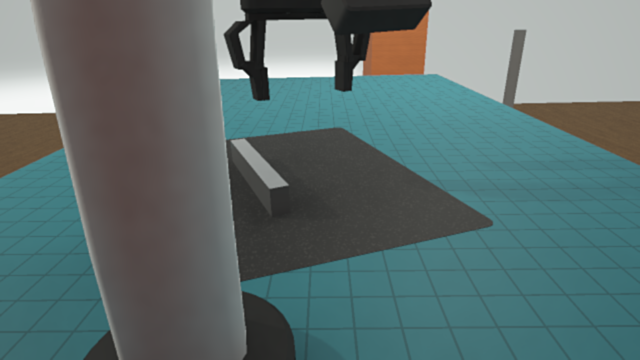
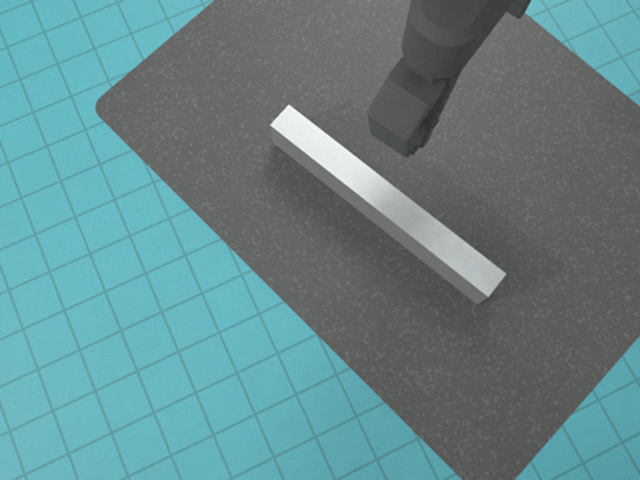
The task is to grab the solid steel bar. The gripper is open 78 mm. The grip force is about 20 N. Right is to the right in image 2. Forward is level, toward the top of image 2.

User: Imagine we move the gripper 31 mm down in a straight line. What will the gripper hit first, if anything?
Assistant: Nothing
